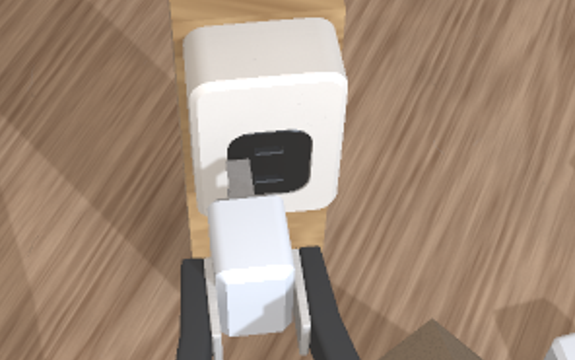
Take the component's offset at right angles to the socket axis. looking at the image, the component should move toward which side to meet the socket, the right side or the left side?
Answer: the right side
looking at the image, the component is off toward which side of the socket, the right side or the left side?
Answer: the left side
